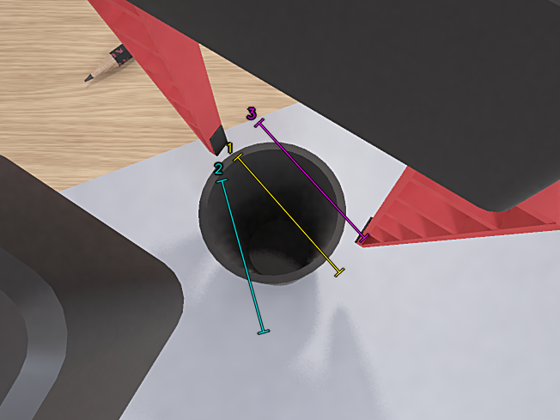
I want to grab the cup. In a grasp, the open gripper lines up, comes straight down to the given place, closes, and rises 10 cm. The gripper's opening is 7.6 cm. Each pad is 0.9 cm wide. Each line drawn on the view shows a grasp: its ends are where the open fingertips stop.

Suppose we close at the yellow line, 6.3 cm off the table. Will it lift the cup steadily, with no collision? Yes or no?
Yes
